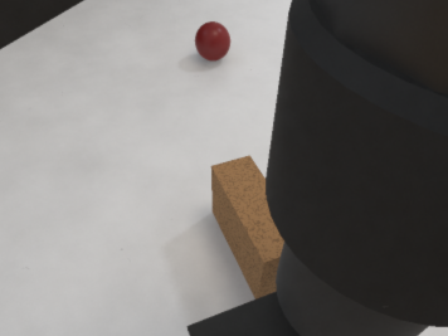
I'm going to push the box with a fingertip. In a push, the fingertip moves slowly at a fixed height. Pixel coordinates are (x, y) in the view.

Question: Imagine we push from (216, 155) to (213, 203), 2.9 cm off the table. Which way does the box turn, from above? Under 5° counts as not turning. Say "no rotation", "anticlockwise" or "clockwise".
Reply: anticlockwise
